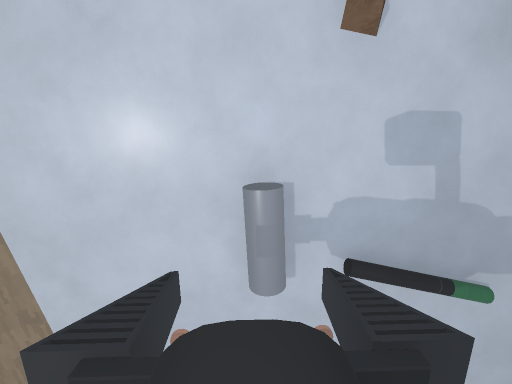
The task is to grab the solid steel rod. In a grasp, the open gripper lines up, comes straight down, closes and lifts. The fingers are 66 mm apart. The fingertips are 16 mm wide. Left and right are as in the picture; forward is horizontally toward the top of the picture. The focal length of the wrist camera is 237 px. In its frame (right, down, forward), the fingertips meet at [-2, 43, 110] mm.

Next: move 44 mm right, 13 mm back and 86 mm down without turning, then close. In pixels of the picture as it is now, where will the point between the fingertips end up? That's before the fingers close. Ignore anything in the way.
[303, 235]

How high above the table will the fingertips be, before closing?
19 mm

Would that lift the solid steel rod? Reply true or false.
false

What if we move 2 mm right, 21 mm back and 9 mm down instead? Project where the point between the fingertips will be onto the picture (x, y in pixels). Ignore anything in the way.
[255, 310]

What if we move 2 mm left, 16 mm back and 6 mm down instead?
[247, 305]
